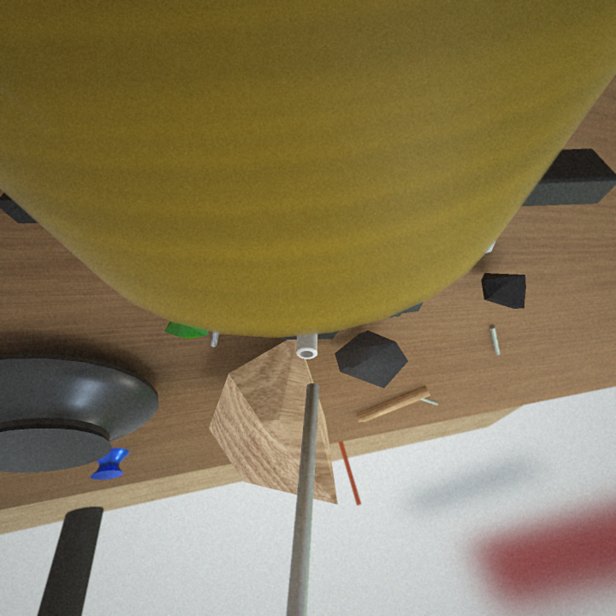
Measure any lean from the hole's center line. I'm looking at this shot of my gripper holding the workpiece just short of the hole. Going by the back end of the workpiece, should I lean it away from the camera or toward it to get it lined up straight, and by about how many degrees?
Away from the camera, 3°

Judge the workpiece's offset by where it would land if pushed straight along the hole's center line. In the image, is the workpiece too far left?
No

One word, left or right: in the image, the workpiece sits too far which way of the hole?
right

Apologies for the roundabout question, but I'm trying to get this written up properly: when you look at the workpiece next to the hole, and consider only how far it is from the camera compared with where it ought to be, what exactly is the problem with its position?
It's too far from the camera

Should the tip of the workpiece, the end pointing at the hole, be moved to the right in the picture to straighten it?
No
